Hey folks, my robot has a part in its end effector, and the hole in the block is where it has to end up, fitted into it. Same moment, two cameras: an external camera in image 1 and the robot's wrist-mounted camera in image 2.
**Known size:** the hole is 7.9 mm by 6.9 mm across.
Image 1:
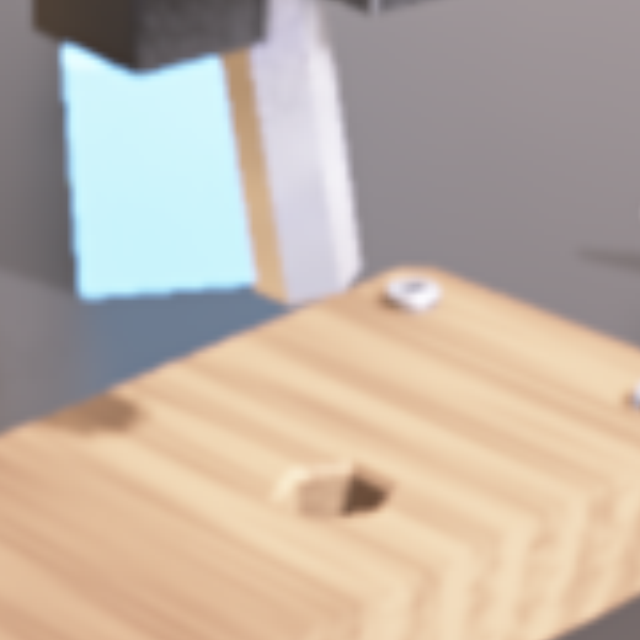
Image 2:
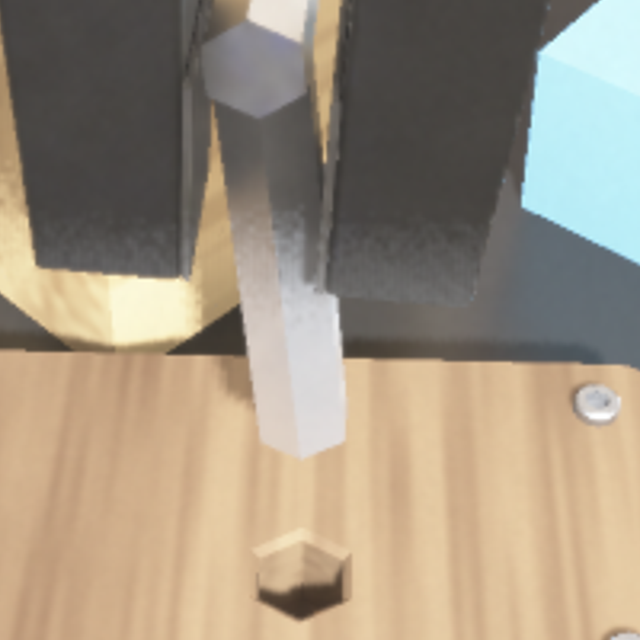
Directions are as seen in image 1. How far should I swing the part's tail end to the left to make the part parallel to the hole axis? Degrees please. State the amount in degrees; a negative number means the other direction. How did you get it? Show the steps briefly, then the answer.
Tip at (308, 284)
10 mm back along its center line: (287, 146)
If it were straight, that would be at (305, 144)
The difference has a component of 17.2 px to the left
At about 15.14 px/mm, that's 17.2 / 15.14 = 1.1 mm
Its tail end leans asin(1.1 / 10) = 6° that way, so its tip points to the right
Answer: -6

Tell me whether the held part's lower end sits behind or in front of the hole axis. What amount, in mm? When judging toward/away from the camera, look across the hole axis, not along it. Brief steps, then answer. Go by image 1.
Image 1: tip at (308, 284), hole at (333, 490)
Image 2: tip at (304, 428), hole at (300, 574)
Let g be the gap along the axis, d the offset away from image 1's camera, and s the offset to the right in image 1
s ≈ -1.4 mm
In image 1 it looks 13.9 mm out along the axis: 0.89 g + 0.46 d = 13.9
In image 2 it looks 0.2 mm across the axis (right is positive): 0.68 d + 0.73 s = 0.2
Solving: g = 14.7 mm, d = 1.8 mm
Answer: Behind, 1.8 mm

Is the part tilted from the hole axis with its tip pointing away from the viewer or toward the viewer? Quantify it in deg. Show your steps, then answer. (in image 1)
If it were straight, the part would be seen about 66° from end-on
It's seen about 65° from end-on
Its tail end leans 66 - 65 = 1° toward the viewer, so its tip points away from the viewer
Answer: Away, 1 degree

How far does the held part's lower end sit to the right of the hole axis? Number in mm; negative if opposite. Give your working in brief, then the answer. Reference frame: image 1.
Tip at (308, 284), hole at (333, 490)
Gap along the axis ≈ 14.8 mm
Pushed straight in, it lands at (312, 478)
Its miss has a component of 20.4 px to the left
Scale that way ≈ 14.19 px/mm
Offset = 20.4 / 14.19 = 1.4 mm
Answer: -1.4

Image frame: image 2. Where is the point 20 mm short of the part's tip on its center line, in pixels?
(280, 219)

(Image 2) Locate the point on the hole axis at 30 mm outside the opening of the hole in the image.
(303, 305)

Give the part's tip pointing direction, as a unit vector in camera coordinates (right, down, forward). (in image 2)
[0.09, 0.79, 0.61]

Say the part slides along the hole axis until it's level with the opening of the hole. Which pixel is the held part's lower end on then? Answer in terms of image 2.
(303, 550)
